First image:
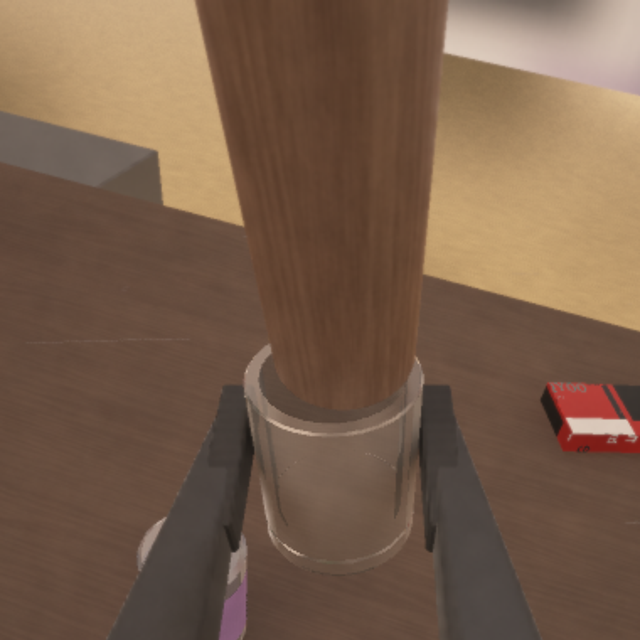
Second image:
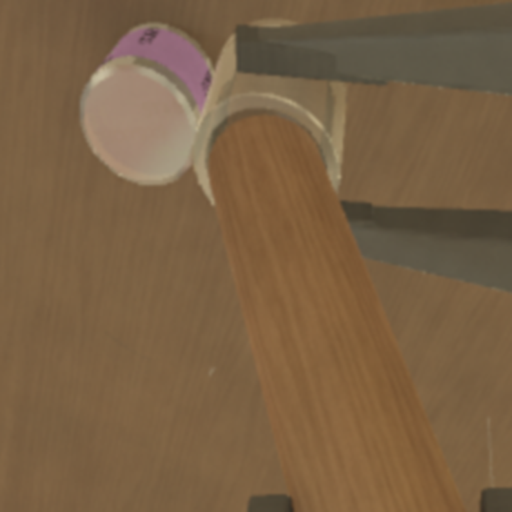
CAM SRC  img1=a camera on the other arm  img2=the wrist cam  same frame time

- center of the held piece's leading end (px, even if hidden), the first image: (344, 358)
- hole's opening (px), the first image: (333, 373)
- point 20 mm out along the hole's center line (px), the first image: (328, 267)
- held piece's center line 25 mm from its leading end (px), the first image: (337, 242)
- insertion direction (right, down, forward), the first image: [0.00, 0.74, 0.68]
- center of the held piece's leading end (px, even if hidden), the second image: (264, 167)
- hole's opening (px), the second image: (267, 169)
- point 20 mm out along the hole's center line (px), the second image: (257, 220)
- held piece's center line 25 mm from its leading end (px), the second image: (287, 236)
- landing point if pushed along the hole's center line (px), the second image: (265, 160)
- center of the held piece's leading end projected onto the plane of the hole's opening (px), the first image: (345, 372)
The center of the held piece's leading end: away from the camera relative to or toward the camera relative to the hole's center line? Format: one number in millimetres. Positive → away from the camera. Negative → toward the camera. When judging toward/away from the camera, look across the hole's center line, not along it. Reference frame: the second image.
-2
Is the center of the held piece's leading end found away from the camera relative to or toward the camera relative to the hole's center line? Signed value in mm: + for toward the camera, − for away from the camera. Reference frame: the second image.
2
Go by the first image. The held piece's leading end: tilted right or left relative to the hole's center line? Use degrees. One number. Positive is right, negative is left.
1
